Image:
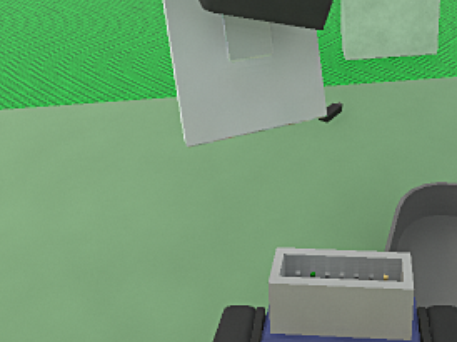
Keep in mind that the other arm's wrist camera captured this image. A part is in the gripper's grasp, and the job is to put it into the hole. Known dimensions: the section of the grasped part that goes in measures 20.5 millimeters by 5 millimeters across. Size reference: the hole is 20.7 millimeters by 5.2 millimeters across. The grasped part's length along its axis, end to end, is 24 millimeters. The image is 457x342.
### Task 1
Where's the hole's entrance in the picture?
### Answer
(341, 267)
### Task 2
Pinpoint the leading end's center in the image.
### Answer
(256, 128)
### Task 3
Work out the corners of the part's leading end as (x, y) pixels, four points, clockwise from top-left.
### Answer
(183, 139), (316, 110), (327, 117), (186, 148)
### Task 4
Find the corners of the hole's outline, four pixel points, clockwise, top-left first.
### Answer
(283, 253), (402, 258), (403, 281), (278, 276)
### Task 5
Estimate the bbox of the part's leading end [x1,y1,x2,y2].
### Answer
[183, 110, 327, 148]
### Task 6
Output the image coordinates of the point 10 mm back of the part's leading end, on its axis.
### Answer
(247, 61)
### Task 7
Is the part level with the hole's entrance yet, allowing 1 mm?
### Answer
no
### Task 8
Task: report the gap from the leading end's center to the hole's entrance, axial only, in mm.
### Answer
28
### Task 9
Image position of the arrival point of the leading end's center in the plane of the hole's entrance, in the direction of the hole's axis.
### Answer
(264, 283)
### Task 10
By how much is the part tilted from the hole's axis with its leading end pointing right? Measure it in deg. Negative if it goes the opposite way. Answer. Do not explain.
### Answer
6
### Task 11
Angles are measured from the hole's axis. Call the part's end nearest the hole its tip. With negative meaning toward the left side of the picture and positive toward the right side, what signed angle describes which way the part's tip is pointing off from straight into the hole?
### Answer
+6°
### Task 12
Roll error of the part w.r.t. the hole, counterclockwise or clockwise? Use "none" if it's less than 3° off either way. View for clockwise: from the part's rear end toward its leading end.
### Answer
counterclockwise
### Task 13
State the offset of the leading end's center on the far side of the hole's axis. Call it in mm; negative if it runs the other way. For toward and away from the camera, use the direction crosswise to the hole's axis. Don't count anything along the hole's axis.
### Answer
-3
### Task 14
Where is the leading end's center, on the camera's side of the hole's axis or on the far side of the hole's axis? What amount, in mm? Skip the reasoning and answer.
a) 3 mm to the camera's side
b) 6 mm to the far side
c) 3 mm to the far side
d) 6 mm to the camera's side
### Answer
a
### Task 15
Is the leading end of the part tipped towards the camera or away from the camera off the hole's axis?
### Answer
towards
